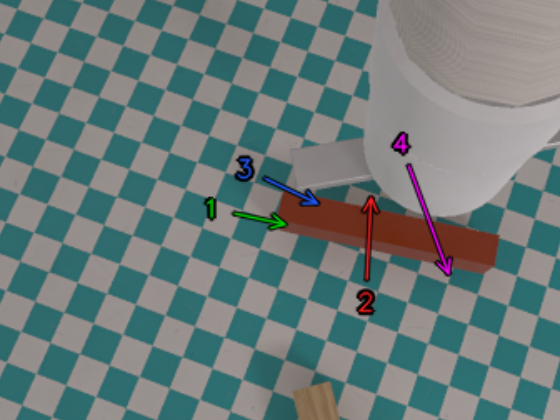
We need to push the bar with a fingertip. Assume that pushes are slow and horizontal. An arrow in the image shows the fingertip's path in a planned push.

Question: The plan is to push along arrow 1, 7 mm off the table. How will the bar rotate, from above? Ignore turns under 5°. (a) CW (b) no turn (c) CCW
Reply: b
